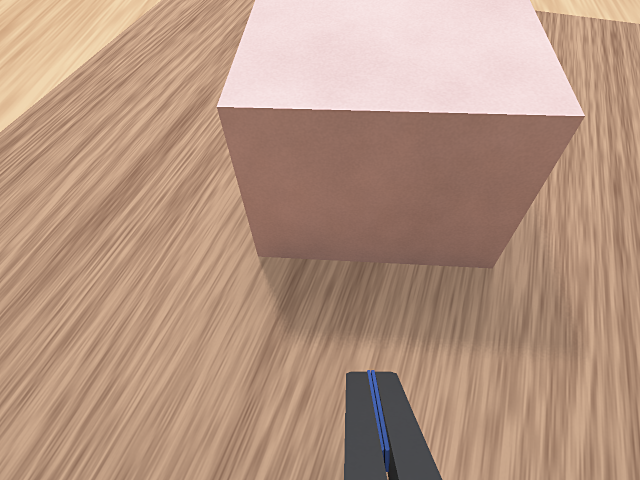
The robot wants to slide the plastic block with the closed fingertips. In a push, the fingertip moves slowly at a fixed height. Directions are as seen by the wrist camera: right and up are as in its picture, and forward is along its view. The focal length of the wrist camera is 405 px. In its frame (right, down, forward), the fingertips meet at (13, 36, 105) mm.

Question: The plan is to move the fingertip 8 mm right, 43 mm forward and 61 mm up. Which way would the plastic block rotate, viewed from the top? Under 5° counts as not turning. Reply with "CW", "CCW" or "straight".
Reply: straight

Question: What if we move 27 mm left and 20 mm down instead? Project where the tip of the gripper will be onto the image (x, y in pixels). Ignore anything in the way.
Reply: (268, 455)
